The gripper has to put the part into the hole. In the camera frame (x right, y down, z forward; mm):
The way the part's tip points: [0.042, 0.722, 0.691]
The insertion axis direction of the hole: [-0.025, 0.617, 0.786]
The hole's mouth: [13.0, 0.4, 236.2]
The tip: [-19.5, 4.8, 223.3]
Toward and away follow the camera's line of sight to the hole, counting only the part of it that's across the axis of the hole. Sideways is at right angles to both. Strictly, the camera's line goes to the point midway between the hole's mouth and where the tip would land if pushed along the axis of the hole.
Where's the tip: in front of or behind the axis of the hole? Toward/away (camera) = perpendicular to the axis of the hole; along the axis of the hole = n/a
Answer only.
in front
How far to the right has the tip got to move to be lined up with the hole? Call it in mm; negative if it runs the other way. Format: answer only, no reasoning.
32.5
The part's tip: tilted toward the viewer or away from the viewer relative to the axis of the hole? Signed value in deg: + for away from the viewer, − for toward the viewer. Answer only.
-8
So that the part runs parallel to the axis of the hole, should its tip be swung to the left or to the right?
left
